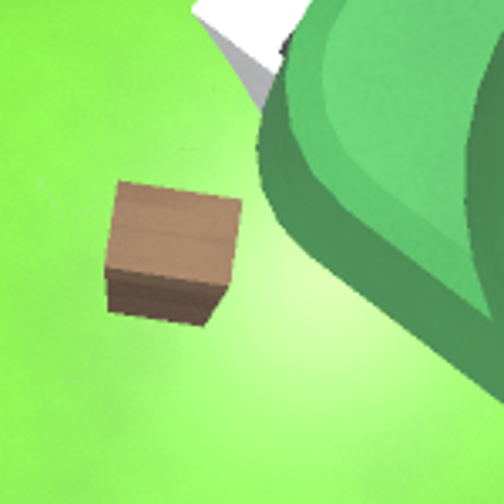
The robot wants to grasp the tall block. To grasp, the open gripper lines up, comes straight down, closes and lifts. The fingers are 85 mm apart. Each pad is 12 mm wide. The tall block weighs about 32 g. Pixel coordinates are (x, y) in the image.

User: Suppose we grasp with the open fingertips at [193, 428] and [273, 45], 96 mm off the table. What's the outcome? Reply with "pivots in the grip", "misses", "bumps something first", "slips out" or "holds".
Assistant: holds
